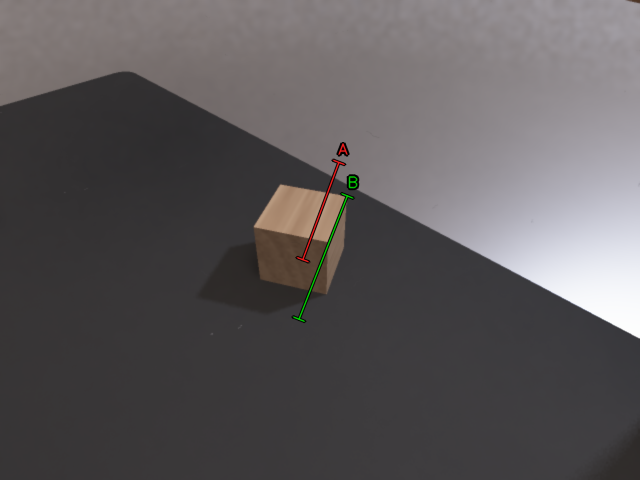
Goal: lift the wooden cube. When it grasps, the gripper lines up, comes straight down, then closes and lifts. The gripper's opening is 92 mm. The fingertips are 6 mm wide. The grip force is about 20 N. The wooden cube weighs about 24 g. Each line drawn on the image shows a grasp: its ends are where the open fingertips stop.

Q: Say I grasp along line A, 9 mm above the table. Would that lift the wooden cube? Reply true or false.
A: false
